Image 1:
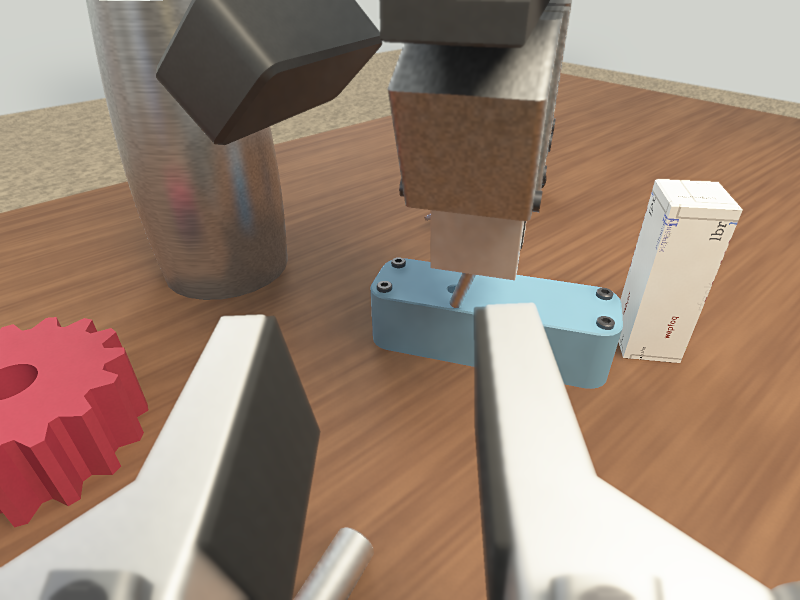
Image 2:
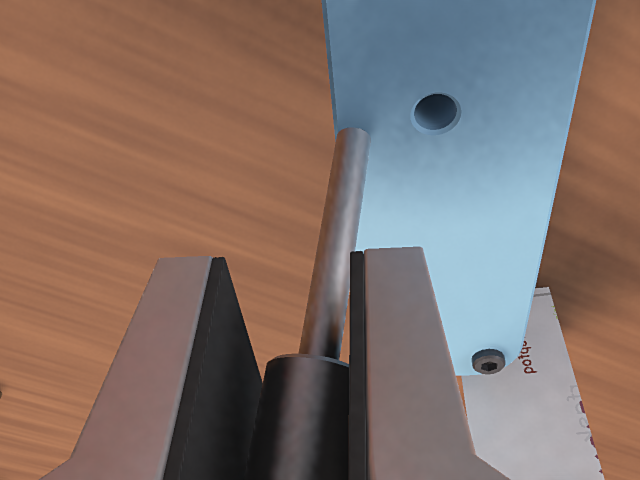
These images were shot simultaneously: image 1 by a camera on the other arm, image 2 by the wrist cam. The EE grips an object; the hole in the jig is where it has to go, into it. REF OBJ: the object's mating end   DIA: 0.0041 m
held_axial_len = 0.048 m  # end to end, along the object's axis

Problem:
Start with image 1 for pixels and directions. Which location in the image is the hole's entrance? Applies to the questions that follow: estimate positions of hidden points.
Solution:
[455, 289]
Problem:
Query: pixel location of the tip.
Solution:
[455, 303]
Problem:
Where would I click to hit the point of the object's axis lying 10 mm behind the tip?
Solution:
[464, 283]
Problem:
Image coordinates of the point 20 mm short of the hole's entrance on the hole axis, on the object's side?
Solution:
[458, 237]
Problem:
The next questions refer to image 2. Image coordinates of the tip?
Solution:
[354, 136]
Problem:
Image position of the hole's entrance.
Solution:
[435, 114]
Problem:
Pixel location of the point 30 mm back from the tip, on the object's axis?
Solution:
[314, 385]
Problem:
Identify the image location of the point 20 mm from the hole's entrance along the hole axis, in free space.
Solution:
[455, 235]
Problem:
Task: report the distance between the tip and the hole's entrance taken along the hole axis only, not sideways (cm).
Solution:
0.1 cm
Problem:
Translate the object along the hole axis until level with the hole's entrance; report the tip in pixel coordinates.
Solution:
[354, 133]
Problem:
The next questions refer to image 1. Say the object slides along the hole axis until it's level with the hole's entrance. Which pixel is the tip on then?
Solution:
[454, 305]
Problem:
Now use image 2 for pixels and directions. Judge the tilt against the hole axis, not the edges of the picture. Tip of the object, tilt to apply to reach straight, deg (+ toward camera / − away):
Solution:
-17°
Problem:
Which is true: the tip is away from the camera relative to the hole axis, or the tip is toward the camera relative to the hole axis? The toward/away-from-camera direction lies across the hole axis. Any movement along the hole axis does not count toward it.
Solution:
away
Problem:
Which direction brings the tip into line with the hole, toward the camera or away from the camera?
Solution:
toward
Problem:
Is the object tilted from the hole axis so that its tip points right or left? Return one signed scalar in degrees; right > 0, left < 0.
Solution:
9
